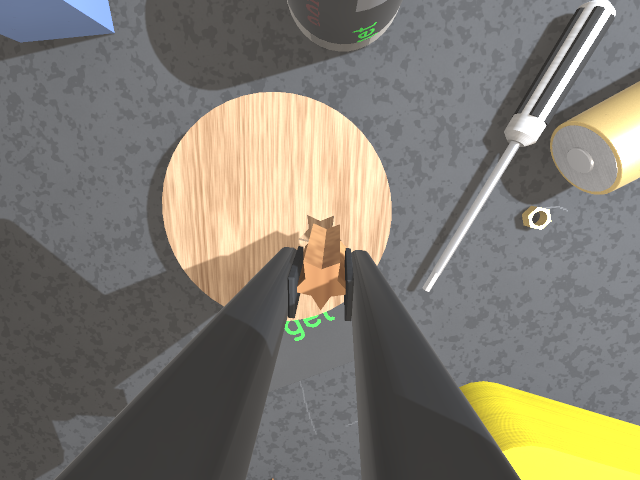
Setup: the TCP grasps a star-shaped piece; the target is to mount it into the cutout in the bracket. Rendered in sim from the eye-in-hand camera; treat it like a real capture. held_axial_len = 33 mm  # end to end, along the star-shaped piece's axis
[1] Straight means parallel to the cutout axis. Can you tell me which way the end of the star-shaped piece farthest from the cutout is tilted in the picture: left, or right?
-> Left
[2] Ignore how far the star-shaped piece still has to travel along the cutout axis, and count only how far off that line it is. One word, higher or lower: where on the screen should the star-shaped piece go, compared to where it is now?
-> lower
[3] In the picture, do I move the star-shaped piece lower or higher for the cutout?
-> Move it lower in the picture.
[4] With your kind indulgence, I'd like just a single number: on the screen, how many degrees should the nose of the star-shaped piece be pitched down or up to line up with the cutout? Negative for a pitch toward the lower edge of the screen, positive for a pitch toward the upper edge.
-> -7°
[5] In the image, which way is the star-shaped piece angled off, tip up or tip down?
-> Tip up
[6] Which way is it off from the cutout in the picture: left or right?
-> Right
